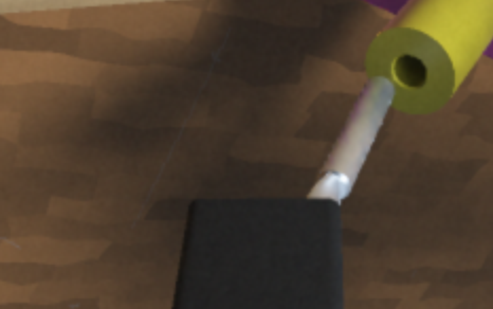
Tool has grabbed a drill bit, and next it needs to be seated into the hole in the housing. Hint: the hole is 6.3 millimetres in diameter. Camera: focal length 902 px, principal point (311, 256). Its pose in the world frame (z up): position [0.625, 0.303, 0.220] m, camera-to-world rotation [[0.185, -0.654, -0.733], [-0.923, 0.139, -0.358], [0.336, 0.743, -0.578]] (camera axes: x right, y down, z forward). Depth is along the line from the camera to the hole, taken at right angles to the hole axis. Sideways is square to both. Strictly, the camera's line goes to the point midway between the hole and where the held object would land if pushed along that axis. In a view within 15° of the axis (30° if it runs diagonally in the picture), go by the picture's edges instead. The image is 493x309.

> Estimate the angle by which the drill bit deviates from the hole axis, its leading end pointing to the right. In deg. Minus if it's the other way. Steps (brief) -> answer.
Leading end at (380, 88)
30 mm back along its center line: (332, 186)
If it were straight, that would be at (305, 179)
The difference has a component of 25.9 px to the right
At about 6.28 px/mm, that's 25.9 / 6.28 = 4.1 mm
Its rear end leans asin(4.1 / 30) = 8° that way, so its leading end points to the left
Final answer: -8

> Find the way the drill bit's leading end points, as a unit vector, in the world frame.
[-0.03, -0.62, -0.78]

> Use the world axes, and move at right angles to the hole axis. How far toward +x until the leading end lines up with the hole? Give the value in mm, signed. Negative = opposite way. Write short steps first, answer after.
Move to the right ≈ 2.3 mm, along [-0.31, -0.65, 0.70]
Move further from the camera ≈ -6.5 mm, along [-0.95, 0.21, -0.23]
x: 2.3 × -0.31 + -6.5 × -0.95 = 5.5 mm
Final answer: 5.5

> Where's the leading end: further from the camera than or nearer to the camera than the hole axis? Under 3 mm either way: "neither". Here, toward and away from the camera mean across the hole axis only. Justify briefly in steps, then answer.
Leading end at (380, 88), hole at (409, 72)
Gap along the axis ≈ 0.5 mm
Pushed straight in, it lands at (381, 87)
Its miss has a component of 29.3 px further from the camera
Scale that way ≈ 4.54 px/mm
Offset = 29.3 / 4.54 = 6.5 mm
Final answer: Further

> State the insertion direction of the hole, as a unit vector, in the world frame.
[0.00, -0.73, -0.68]
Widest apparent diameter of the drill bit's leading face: 25 px
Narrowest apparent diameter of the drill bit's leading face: 21 px
